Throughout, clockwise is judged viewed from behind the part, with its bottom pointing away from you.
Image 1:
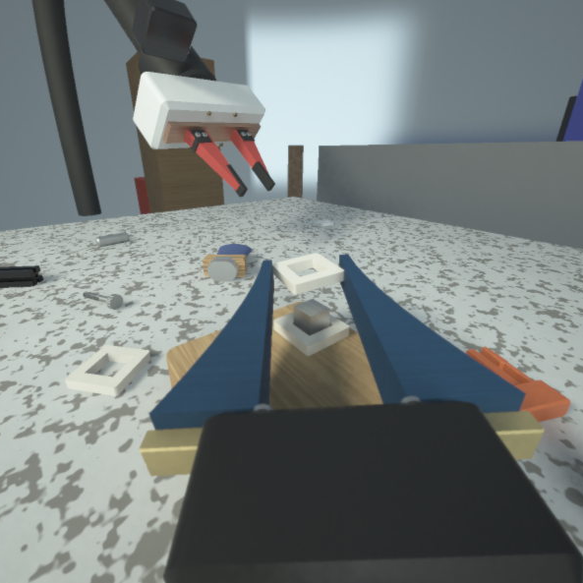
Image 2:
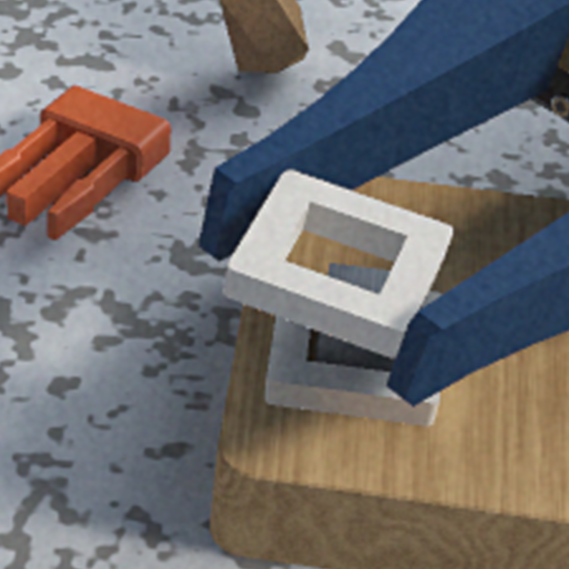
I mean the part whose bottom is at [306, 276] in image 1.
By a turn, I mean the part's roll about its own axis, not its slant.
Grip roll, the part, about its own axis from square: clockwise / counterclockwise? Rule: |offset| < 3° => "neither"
Counterclockwise
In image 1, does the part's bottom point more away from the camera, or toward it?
Away
